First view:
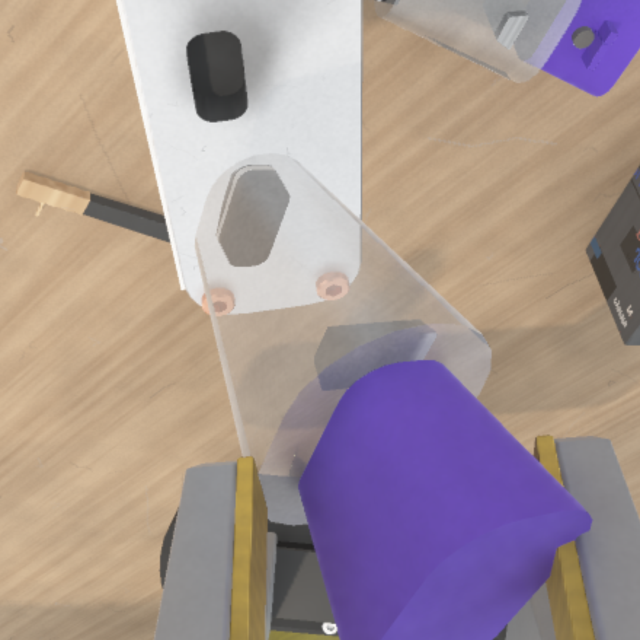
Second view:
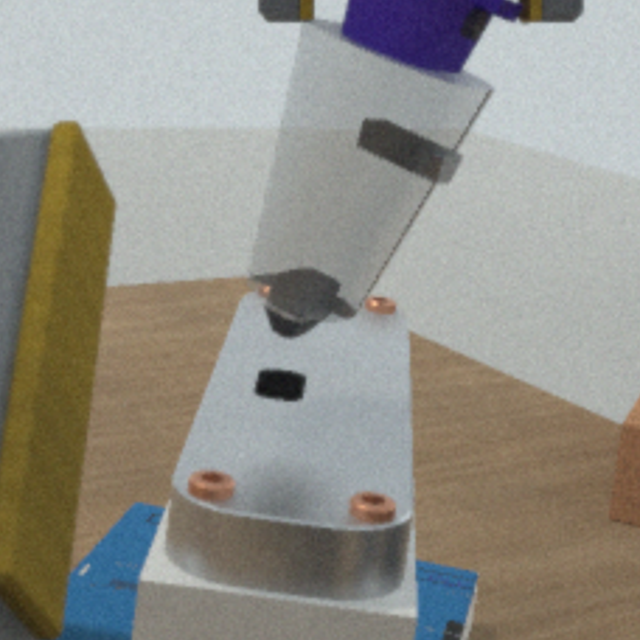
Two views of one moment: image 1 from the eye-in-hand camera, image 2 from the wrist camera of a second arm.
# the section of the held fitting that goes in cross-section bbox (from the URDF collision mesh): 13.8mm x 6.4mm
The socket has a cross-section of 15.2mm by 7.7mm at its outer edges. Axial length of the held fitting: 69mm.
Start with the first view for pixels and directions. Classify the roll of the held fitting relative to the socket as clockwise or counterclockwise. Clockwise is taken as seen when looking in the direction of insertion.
Clockwise
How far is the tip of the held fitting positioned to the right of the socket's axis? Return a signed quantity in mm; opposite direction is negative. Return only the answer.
0.5
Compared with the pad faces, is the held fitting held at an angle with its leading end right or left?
Left
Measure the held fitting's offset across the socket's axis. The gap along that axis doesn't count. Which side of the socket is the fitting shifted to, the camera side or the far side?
The far side, 10.4 mm.
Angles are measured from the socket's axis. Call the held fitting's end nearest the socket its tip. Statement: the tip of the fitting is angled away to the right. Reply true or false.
false
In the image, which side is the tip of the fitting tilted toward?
Left
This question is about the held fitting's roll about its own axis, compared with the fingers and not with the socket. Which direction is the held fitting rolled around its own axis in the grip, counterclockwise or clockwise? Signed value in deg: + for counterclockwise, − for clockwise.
-26
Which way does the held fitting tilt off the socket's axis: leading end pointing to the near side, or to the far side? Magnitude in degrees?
0 degrees
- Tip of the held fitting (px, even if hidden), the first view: (236, 189)
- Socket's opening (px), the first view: (217, 78)
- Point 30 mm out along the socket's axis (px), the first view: (239, 231)
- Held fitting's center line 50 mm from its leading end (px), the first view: (386, 464)
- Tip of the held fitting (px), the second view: (288, 332)
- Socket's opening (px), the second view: (280, 384)
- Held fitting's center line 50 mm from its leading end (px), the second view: (412, 25)
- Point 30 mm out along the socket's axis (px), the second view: (304, 197)
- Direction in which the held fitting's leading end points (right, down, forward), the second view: [-0.37, 0.93, 0.07]
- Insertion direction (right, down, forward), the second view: [-0.13, 0.99, 0.07]
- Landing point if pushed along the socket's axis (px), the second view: (278, 406)
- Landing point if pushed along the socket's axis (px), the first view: (229, 135)
